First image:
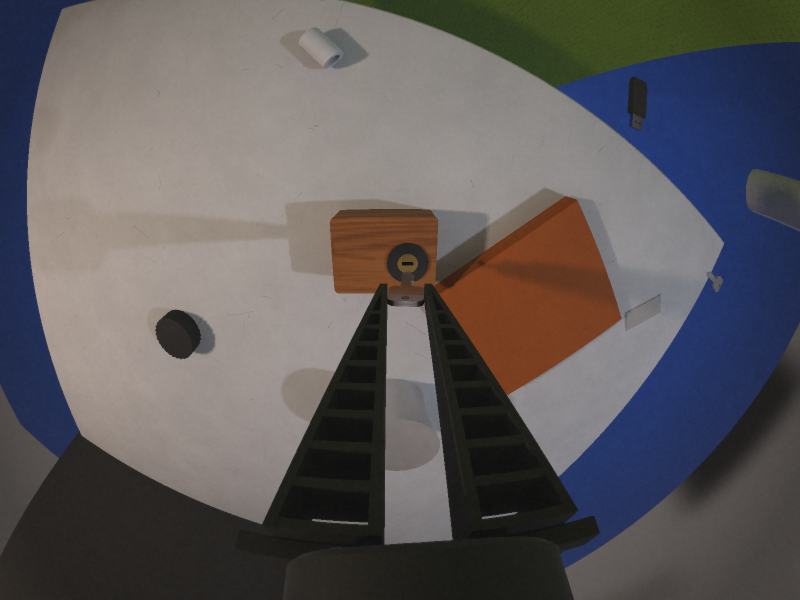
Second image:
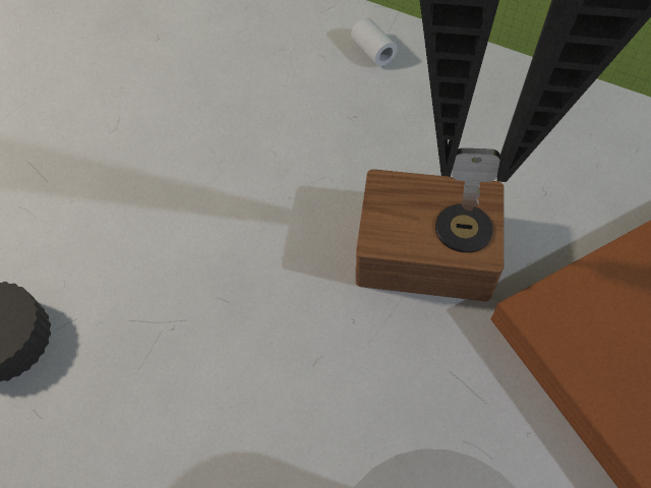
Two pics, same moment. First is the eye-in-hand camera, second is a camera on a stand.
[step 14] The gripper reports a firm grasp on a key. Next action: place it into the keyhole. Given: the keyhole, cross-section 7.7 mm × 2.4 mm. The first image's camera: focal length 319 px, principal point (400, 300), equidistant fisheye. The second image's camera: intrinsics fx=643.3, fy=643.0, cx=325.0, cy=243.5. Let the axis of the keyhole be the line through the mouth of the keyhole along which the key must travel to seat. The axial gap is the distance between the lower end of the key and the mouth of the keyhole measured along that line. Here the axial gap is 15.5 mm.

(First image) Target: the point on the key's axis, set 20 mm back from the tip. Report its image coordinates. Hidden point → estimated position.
(407, 286)
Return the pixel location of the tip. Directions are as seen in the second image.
(469, 209)
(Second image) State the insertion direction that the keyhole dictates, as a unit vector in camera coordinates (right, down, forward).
[0.03, 0.52, 0.85]
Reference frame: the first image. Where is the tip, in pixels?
(408, 273)
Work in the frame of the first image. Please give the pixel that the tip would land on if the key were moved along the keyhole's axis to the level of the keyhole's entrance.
(407, 264)
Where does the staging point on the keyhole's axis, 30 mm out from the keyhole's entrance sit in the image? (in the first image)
(409, 281)
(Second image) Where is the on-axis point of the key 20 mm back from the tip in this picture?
(473, 182)
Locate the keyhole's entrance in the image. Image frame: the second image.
(464, 226)
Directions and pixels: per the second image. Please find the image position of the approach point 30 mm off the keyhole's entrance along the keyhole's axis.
(475, 189)
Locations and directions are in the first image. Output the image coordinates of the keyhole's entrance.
(407, 263)
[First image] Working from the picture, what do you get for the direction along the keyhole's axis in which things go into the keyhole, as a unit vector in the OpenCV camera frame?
[-0.02, -0.43, 0.90]
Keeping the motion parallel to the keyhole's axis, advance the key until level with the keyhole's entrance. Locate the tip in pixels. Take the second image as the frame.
(464, 227)
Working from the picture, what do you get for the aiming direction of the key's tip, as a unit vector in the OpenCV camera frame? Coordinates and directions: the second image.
[0.11, 0.52, 0.85]
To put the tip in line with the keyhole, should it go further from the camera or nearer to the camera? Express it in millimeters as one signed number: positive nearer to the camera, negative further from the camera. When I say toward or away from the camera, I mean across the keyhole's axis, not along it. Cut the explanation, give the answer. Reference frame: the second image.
-0.6
